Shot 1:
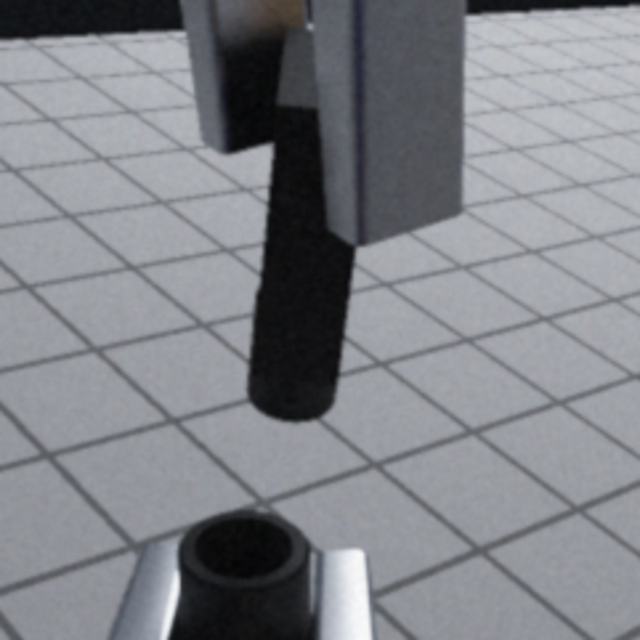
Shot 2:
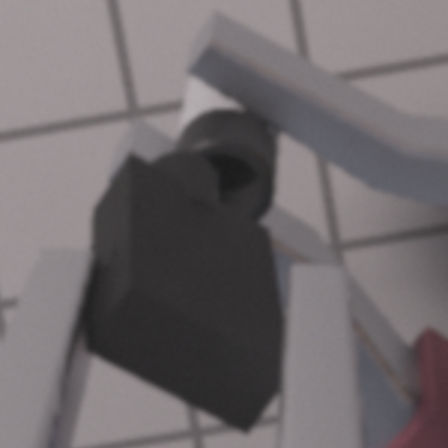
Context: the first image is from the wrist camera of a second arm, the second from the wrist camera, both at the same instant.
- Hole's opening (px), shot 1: [243, 547]
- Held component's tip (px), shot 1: [290, 396]
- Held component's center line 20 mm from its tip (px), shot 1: [313, 198]
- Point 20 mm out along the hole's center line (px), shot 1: [239, 347]
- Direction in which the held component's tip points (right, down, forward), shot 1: [-0.08, 0.87, 0.48]
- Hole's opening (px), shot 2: [221, 189]
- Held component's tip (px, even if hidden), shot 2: [179, 184]
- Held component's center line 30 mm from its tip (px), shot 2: [189, 351]
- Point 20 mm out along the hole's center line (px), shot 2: [207, 291]
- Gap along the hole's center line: 11.4 mm
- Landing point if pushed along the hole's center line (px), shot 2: [189, 132]
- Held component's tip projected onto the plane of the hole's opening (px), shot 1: [291, 503]
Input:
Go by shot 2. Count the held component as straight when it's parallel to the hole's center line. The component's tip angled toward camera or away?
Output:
away
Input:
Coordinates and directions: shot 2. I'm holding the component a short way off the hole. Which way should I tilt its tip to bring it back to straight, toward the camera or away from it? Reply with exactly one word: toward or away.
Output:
toward
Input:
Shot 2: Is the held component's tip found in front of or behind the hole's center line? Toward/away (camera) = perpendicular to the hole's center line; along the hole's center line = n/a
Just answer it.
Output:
In front
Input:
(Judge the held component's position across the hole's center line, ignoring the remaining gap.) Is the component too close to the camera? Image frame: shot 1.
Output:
No.
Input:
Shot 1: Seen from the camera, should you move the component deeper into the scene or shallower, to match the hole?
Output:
Shallower
